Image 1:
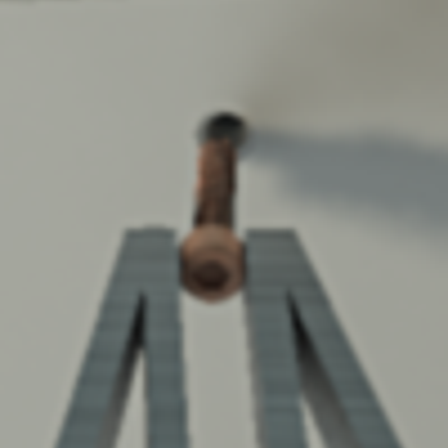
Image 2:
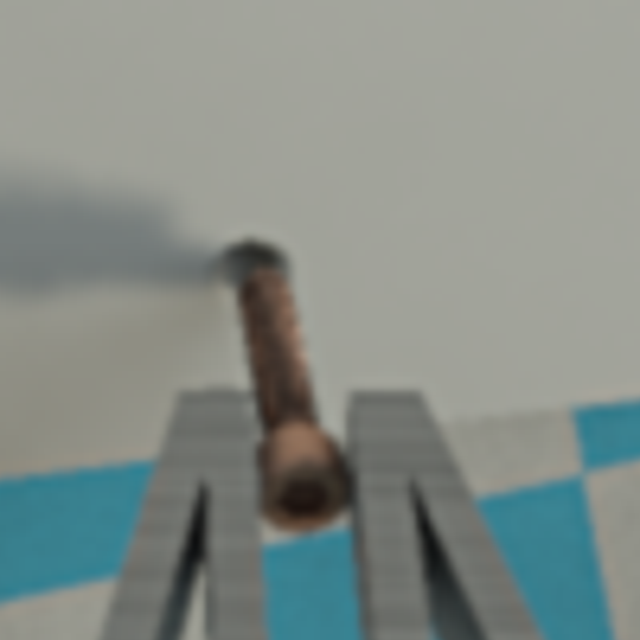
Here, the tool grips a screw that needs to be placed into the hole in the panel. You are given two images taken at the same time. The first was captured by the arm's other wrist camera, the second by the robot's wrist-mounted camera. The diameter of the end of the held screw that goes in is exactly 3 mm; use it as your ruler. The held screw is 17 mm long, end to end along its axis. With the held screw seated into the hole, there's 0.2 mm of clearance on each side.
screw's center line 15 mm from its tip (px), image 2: (298, 472)

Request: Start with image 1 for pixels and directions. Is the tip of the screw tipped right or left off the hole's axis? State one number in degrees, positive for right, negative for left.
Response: -1

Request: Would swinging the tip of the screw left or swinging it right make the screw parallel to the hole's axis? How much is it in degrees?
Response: right, 1°

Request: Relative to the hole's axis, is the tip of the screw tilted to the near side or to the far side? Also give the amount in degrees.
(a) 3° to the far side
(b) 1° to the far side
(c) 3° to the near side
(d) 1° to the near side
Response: c

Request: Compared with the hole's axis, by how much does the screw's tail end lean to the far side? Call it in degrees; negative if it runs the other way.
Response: 3
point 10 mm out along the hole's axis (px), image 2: (271, 394)
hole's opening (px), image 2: (248, 274)
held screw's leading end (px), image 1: (217, 156)
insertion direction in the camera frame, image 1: [0.09, -0.27, 0.96]
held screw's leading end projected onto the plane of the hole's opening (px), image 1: (219, 142)
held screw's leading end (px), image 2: (264, 293)
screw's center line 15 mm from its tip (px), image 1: (212, 260)
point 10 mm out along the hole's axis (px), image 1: (221, 195)
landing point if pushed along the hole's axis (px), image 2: (258, 265)
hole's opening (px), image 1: (226, 136)

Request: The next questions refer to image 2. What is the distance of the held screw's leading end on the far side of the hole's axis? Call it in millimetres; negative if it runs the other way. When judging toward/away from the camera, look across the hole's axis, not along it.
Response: -0.4
